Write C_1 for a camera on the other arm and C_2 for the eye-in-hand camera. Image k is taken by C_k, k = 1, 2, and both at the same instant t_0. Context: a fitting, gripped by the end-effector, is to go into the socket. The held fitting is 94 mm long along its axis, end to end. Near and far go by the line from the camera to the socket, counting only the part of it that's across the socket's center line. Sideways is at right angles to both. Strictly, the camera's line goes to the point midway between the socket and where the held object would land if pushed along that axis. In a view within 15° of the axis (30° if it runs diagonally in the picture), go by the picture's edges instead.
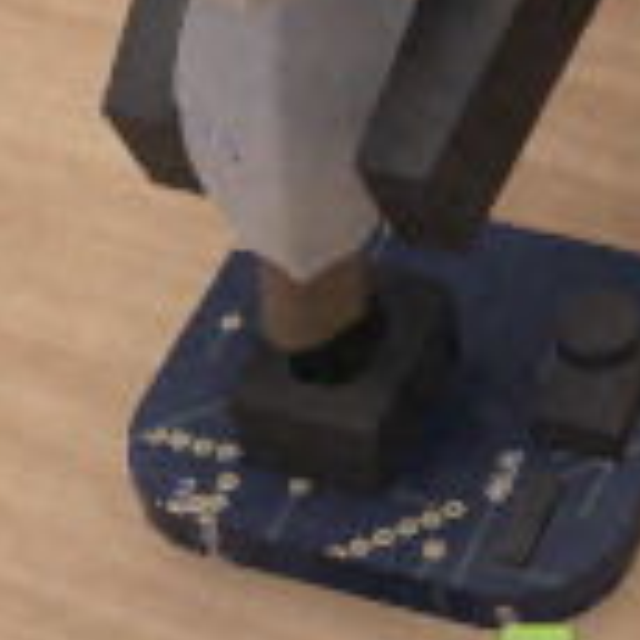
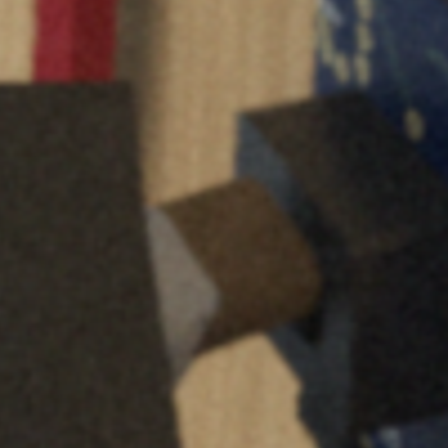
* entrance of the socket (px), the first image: (340, 339)
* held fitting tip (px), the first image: (315, 320)
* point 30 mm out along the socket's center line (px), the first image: (278, 23)
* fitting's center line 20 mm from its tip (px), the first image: (300, 78)
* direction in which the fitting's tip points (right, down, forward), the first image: [0.00, 0.84, 0.54]
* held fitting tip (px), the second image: (276, 244)
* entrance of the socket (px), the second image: (288, 270)
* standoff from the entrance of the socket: 0.9 mm
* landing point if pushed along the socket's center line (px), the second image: (292, 240)
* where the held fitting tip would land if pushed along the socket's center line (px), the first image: (317, 329)

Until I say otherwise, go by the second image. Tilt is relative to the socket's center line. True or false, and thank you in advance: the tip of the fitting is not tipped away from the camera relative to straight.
False

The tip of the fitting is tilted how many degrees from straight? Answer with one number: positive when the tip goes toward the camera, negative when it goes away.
-9°

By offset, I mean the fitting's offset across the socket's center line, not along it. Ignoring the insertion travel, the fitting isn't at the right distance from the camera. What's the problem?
It's too close to the camera.

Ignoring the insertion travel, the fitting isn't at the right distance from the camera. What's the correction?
Move it farther from the camera.

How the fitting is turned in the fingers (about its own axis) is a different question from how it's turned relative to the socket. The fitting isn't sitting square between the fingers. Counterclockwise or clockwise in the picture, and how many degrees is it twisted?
Clockwise, 21°

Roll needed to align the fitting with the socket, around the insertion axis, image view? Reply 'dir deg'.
ccw 21

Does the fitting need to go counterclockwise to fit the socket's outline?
Yes

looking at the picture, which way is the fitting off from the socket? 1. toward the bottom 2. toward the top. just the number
2

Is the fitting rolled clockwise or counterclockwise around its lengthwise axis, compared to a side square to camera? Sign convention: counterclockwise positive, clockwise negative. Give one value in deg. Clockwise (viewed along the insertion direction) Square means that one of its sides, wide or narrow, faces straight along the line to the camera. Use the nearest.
+31

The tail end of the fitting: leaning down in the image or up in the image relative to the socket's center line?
down

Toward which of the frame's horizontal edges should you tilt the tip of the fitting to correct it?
Toward the bottom edge

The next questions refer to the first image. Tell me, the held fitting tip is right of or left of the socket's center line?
left
